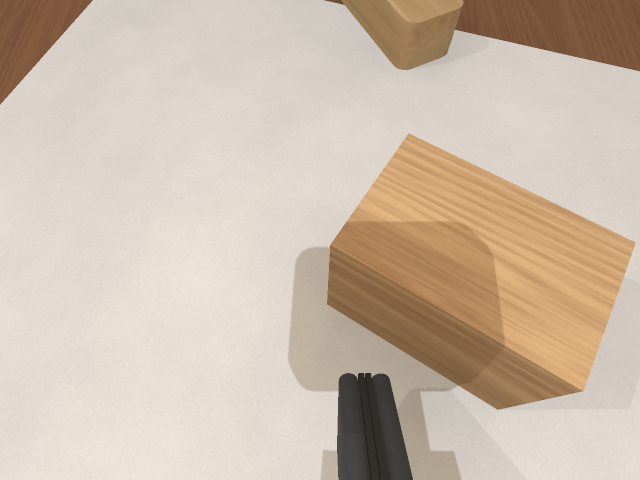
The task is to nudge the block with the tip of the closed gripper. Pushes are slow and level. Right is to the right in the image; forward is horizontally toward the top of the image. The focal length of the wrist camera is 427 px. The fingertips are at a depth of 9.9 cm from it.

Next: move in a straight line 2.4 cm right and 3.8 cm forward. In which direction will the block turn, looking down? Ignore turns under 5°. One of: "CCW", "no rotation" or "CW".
CW
